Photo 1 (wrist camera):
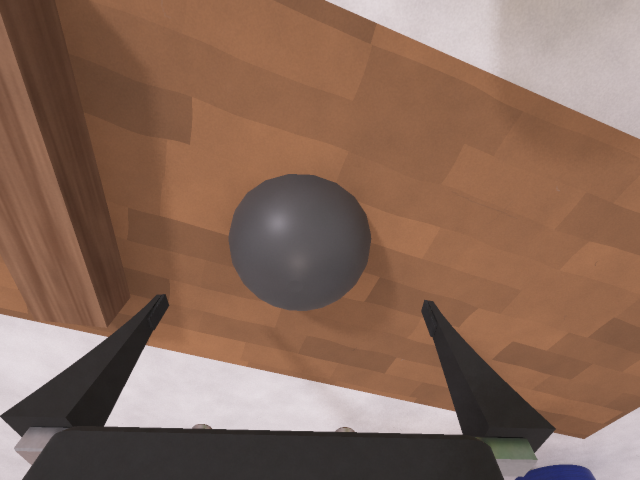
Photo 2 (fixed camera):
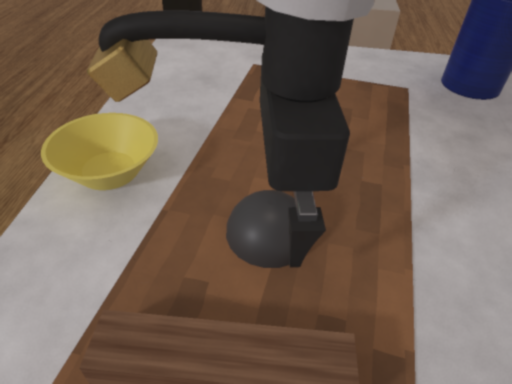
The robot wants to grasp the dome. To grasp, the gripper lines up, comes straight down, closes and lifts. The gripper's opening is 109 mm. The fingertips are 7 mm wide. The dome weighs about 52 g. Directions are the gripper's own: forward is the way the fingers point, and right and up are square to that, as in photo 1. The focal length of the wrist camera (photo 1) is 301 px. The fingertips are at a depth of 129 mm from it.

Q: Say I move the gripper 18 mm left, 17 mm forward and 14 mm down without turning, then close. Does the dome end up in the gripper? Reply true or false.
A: false
